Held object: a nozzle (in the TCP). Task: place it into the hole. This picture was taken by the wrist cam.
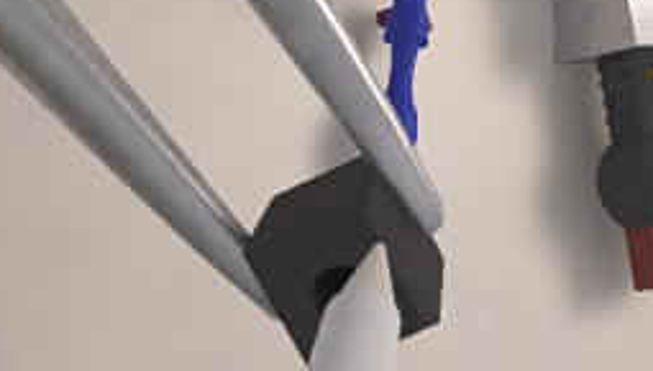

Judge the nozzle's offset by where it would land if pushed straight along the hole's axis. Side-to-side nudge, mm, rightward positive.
-3.5 mm
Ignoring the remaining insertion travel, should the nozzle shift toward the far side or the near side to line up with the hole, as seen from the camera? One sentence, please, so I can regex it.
It should shift toward the far side.
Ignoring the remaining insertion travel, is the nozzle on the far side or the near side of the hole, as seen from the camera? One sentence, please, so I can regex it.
It is on the near side.
